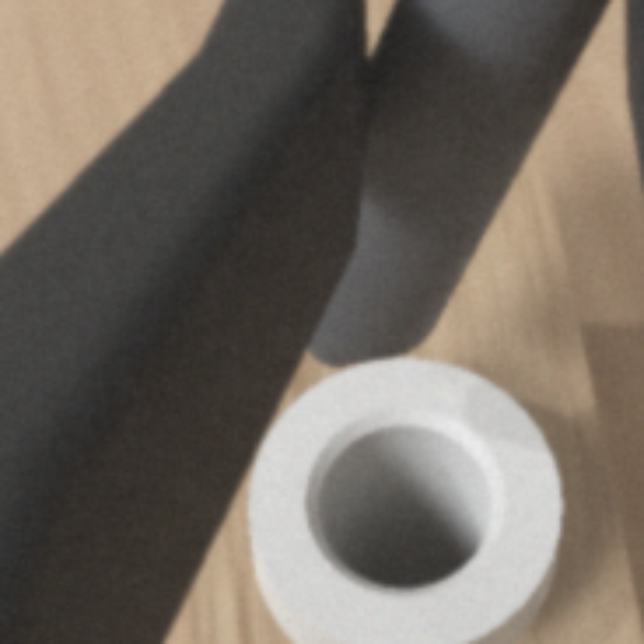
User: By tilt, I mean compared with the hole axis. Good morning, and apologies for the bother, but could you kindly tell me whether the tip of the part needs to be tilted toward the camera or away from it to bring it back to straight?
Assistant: Away
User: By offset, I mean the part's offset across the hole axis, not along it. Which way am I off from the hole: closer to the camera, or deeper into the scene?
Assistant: Deeper into the scene.
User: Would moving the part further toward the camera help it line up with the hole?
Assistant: Yes
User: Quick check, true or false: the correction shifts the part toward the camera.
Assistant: True
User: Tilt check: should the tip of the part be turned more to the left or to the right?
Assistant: right
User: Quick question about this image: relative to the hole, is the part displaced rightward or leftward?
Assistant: It's displaced leftward.
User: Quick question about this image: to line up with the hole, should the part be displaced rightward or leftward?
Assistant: It should be displaced rightward.
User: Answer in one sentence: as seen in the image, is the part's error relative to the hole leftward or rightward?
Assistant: Its error is leftward.
